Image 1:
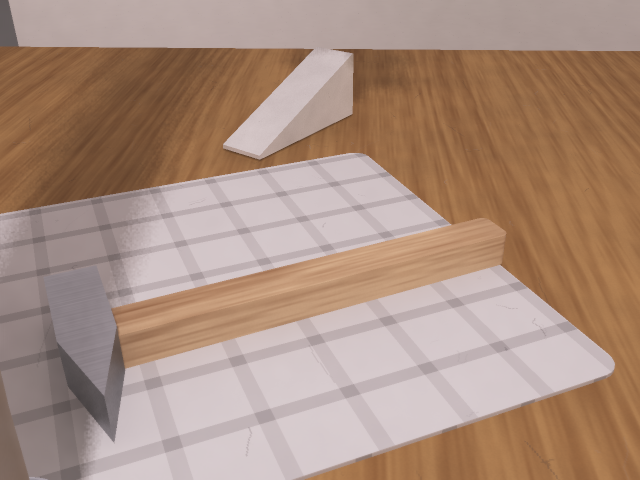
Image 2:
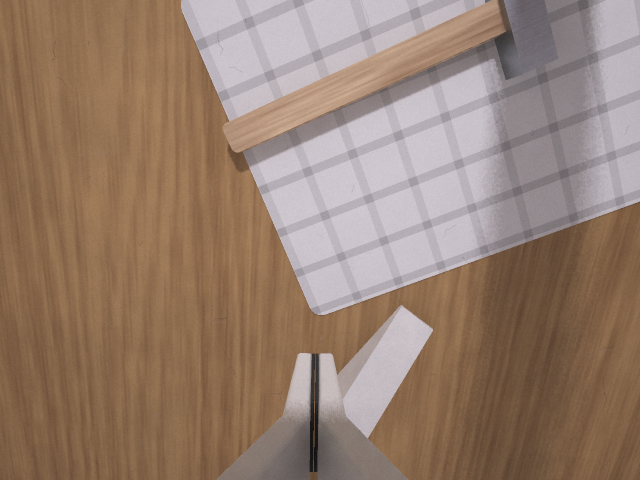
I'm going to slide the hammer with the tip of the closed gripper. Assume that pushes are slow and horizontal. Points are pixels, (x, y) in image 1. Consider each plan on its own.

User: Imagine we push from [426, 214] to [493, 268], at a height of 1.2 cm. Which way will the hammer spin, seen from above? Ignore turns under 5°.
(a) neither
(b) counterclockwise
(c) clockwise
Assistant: c

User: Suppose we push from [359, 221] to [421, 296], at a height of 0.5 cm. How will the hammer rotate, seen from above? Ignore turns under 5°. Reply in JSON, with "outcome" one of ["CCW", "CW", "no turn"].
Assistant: {"outcome": "CW"}

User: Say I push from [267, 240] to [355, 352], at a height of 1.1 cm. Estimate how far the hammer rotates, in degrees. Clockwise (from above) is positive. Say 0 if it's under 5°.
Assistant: 39
